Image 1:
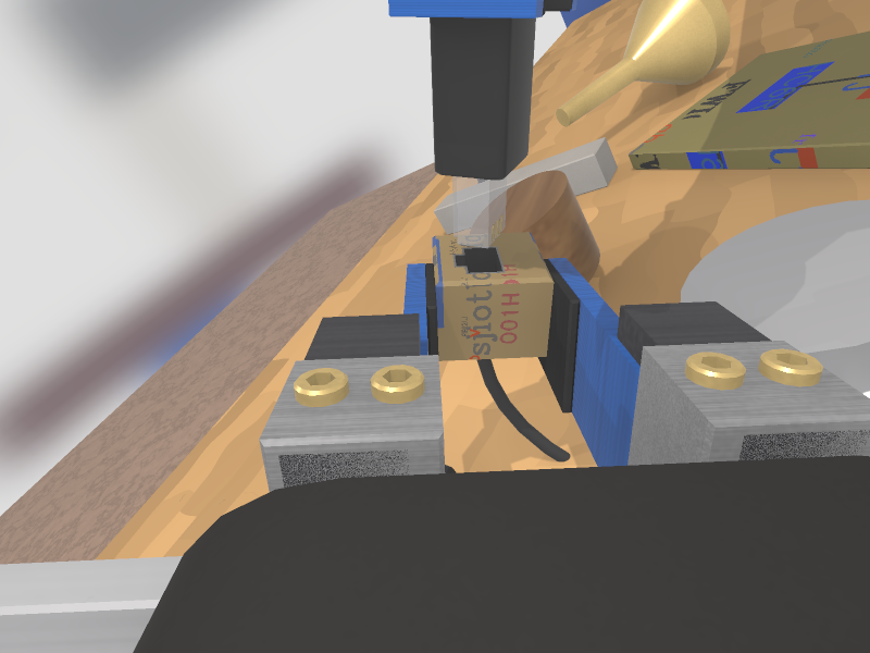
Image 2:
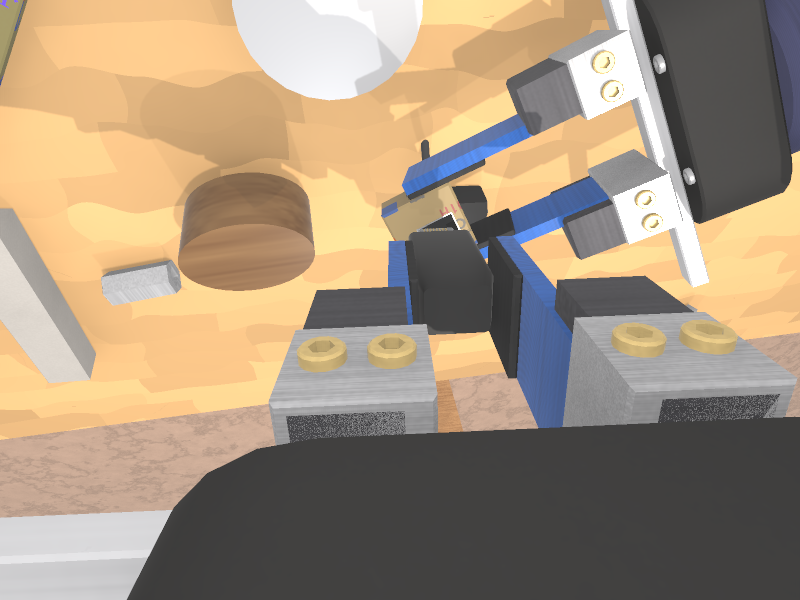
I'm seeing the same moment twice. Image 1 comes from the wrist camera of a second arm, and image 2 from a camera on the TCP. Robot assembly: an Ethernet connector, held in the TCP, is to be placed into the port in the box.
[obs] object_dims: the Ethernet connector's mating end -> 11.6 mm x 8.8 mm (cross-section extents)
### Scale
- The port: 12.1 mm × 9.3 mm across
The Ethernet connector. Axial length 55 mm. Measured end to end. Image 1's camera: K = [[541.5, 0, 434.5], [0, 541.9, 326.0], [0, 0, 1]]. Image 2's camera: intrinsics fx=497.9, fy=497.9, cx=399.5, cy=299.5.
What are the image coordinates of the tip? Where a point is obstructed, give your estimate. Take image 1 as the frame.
[481, 236]

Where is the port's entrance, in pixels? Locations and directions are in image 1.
[482, 259]

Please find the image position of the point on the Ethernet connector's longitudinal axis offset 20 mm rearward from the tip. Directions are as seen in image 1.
[483, 139]

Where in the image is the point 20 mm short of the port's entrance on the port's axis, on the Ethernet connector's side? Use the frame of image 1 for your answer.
[484, 165]

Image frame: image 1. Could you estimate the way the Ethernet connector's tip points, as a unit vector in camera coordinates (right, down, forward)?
[0.03, 0.84, 0.53]

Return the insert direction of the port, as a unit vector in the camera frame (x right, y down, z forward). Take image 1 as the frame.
[0.03, 0.85, 0.53]

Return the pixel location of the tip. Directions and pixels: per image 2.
[434, 237]

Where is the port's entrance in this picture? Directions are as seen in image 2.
[439, 231]

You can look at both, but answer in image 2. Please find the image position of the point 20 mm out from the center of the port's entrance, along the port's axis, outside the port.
[445, 250]

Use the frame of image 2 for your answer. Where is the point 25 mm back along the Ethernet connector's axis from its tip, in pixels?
[443, 264]

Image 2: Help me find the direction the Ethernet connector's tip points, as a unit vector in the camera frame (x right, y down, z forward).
[-0.03, -0.41, 0.91]

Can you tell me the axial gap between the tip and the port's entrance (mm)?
4.4

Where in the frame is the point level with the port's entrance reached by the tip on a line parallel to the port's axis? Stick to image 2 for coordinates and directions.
[433, 233]

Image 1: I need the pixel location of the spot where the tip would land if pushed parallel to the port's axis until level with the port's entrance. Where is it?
[481, 255]

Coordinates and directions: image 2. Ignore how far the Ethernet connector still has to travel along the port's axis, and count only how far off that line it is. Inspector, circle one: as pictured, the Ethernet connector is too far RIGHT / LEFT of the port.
Left

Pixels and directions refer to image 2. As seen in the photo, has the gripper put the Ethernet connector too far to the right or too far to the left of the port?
It has put it too far to the left.

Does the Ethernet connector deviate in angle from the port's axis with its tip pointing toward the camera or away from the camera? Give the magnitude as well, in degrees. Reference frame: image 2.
0.2° toward

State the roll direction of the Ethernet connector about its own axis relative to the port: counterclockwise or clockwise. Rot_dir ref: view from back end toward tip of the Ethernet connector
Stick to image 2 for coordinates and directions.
clockwise

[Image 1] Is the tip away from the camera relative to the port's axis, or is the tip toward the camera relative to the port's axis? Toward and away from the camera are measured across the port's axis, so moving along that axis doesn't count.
away

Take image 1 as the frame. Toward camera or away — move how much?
2.1 mm toward the camera.
